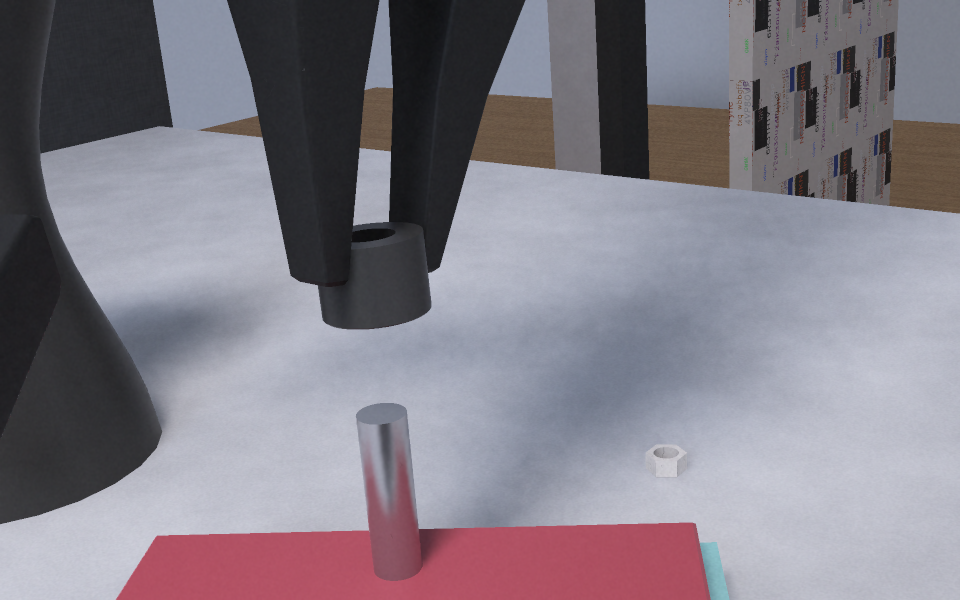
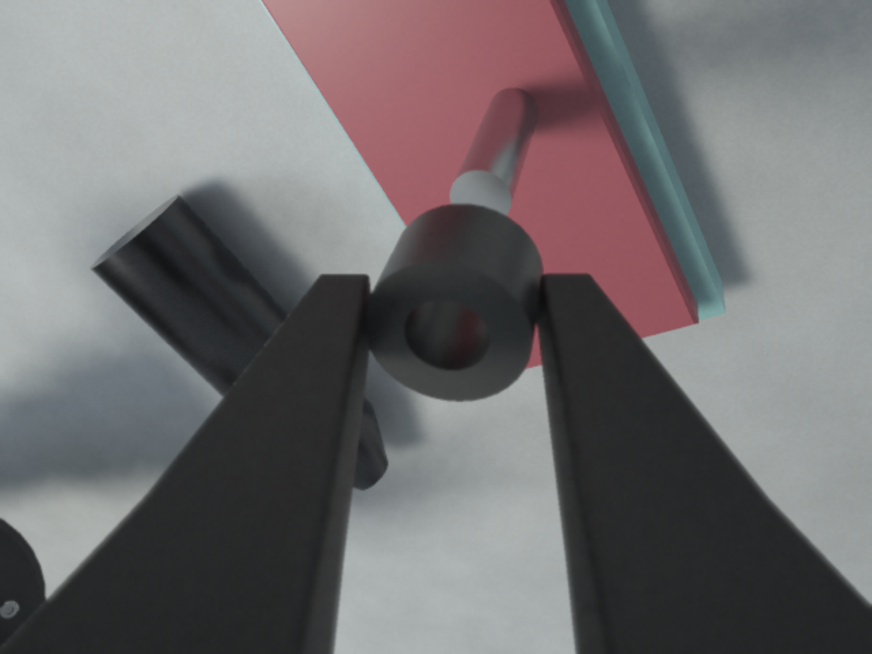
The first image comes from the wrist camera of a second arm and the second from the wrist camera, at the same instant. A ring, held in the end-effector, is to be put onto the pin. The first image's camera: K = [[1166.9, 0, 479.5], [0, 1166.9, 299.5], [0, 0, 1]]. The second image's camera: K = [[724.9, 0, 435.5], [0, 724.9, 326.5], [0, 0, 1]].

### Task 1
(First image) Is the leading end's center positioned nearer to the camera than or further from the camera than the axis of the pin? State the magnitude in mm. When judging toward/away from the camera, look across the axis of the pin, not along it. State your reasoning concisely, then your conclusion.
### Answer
The first image: leading end at x=377, y=312, pin at x=381, y=413
The second image: leading end at x=467, y=271, pin at x=480, y=198
Let g be the gap along the axis, d the offset away from the first image's camera, and s the offset to the right in the first image
s ≈ 1.3 mm
In the first image it looks 19.3 mm out along the axis: 0.91 g + 0.41 d = 19.3
In the second image it looks 9.9 mm out along the axis: 0.51 g - 0.73 d + 0.46 s = 9.9
Solving: g = 20.5 mm, d = 1.6 mm
=> further, 1.6 mm
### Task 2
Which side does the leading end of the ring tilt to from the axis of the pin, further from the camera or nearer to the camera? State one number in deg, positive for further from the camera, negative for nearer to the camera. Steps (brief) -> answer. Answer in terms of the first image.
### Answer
If it were straight, the ring would be seen about 71° from end-on
It's seen about 74° from end-on
Its back end leans 74 - 71 = 3° further from the camera, so its leading end points nearer to the camera
=> -3
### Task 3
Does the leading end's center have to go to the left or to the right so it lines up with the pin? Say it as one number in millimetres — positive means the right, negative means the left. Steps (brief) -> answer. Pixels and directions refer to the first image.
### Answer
Leading end at x=377, y=312, pin at x=381, y=413
Gap along the axis ≈ 20.5 mm
Pushed straight on, it lands at x=387, y=409
Its miss has a component of 6.7 px to the right
Scale that way ≈ 5.08 px/mm
Offset = 6.7 / 5.08 = 1.3 mm
=> -1.3
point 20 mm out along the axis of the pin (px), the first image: x=371, y=318
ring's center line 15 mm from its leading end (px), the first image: x=367, y=237
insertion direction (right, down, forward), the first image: [0.07, 0.94, 0.33]
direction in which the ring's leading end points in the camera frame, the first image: [0.10, 0.95, 0.28]
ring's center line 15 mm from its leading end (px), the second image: x=446, y=334
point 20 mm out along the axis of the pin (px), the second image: x=453, y=268
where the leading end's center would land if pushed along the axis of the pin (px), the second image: x=493, y=199
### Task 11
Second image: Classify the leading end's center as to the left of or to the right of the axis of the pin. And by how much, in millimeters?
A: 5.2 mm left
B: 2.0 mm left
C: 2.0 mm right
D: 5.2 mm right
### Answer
C
